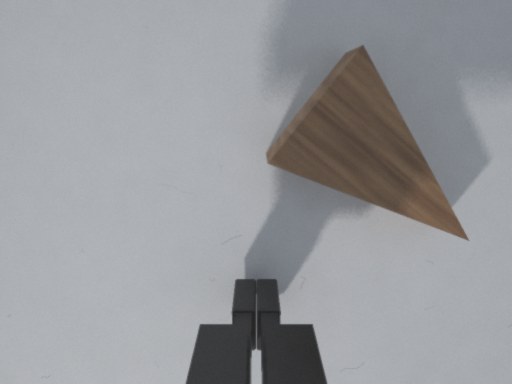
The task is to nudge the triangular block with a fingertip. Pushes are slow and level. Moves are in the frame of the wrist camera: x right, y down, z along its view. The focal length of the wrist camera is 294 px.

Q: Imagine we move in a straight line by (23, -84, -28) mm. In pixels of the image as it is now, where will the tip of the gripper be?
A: (319, 98)

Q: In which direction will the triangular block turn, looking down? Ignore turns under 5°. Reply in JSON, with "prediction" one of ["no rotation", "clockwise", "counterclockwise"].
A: {"prediction": "clockwise"}

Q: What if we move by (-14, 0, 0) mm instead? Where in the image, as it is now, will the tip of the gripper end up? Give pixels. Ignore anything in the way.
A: (226, 297)

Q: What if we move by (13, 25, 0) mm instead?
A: (283, 351)
